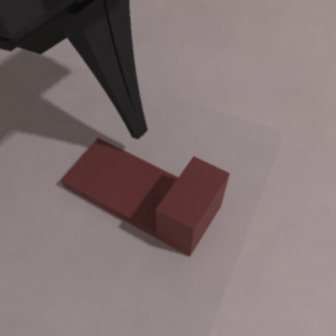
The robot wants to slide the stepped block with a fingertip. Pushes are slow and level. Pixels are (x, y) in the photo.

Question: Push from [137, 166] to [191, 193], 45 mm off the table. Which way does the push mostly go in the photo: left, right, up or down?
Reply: right

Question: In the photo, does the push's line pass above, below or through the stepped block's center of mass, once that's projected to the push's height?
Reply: Through it

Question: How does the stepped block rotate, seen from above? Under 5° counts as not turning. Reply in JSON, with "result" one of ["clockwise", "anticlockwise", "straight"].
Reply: {"result": "straight"}
